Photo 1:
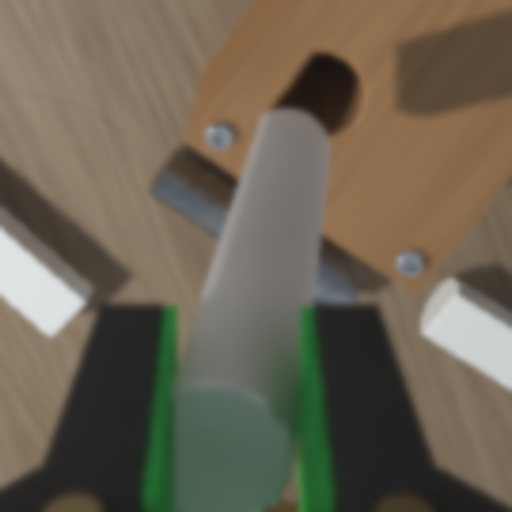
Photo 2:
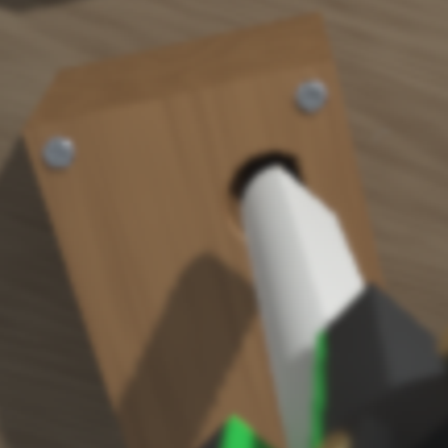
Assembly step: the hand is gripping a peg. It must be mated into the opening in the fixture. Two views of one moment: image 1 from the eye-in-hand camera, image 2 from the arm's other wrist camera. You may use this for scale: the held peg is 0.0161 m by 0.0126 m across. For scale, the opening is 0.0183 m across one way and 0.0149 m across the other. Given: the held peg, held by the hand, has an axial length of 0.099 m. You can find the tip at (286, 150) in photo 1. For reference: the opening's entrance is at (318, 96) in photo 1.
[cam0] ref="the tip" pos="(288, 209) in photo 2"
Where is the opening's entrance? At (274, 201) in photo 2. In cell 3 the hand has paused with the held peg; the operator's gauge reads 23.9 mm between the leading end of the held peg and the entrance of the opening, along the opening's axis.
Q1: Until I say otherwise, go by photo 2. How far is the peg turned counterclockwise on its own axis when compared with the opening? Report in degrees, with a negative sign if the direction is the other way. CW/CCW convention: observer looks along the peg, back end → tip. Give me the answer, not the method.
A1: 34.5
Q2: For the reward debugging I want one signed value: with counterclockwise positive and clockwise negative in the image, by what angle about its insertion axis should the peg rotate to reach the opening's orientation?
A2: -34.5°
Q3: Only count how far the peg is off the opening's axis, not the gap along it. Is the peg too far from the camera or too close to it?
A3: Too close to the camera, by 6.0 mm.
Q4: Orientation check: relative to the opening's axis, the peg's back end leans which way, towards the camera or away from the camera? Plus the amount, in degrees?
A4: towards, 0.7°
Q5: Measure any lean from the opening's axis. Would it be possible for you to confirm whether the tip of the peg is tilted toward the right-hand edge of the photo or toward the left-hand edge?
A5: It is tilted toward the left-hand edge.
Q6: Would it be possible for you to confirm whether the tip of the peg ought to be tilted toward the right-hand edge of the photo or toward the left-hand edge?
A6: It ought to be tilted toward the right-hand edge.
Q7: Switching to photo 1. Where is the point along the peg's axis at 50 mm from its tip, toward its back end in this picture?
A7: (260, 260)
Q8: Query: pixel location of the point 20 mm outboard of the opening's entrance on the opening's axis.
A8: (319, 129)
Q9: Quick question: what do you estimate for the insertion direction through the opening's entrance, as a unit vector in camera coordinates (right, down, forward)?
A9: [0.06, -0.22, 0.97]
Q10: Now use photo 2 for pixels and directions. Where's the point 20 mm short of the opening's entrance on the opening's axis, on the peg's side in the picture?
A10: (276, 236)
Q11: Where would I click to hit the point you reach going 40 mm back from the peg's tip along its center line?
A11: (313, 293)
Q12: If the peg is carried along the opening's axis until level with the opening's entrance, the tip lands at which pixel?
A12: (285, 169)
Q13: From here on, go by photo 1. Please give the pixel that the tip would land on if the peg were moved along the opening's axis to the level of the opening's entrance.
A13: (288, 108)
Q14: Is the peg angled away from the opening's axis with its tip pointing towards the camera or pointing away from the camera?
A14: away
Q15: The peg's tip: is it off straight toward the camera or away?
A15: Away, by 2.3°.
